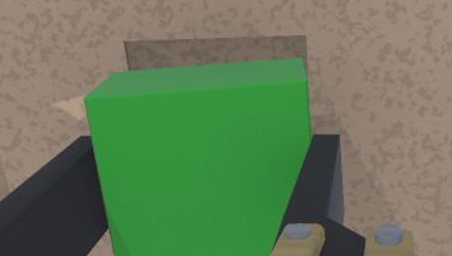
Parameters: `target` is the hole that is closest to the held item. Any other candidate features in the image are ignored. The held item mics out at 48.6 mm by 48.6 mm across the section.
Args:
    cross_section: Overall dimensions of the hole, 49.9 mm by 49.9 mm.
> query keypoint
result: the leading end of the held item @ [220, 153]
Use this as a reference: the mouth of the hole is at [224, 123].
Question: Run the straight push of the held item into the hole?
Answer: Not yet. Swing the held item's tail end 8.0° farther from the camera, pivoting on its leading end. Shift the held item 1.4 mm left and 3.0 mm closer to the camera. Then slide it straight in.

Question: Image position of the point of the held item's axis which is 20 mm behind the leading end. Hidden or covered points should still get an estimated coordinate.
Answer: [214, 176]

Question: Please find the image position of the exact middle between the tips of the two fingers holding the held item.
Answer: [213, 175]

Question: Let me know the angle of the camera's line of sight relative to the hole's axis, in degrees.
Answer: 22.9

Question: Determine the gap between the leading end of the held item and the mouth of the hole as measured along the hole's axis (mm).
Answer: 13.9

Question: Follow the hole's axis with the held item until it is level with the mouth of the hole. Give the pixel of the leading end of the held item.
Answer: [226, 133]

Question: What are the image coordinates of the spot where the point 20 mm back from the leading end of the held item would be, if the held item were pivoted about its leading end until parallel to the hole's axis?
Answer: [210, 186]
